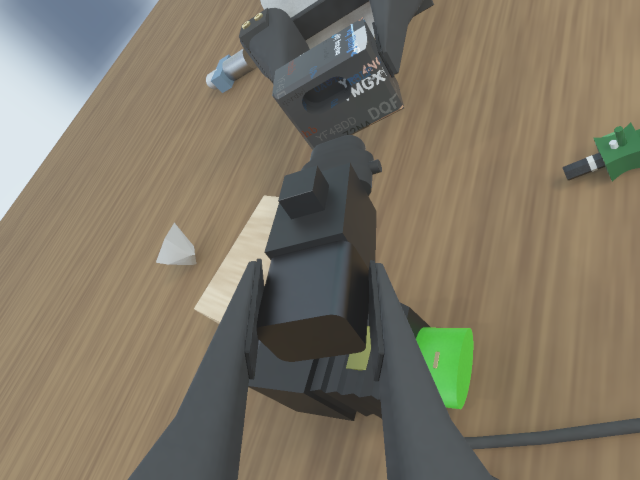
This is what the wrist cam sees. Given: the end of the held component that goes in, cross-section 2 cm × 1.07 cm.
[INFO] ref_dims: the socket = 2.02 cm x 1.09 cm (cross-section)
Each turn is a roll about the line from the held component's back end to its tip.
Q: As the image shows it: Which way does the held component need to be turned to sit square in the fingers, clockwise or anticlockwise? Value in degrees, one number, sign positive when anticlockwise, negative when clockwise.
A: -27
